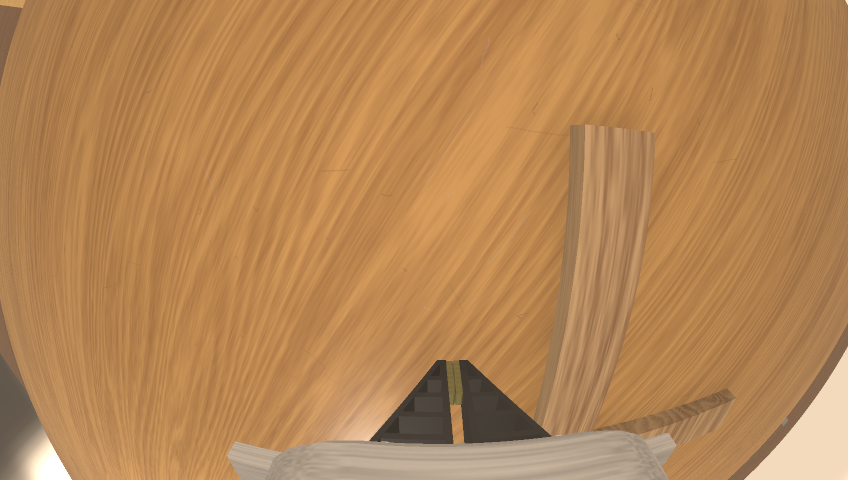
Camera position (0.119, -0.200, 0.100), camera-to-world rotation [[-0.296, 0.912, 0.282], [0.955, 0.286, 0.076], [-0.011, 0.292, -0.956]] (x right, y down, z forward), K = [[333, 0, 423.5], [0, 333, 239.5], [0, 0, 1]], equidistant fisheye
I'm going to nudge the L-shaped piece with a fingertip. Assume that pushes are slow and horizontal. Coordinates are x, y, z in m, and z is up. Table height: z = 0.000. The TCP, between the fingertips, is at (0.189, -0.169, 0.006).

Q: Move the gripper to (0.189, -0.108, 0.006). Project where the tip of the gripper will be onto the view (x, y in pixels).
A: (588, 389)

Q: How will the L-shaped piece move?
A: It slides along with almost no turn.

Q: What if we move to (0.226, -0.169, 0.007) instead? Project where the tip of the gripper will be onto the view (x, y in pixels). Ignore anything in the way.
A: (421, 431)
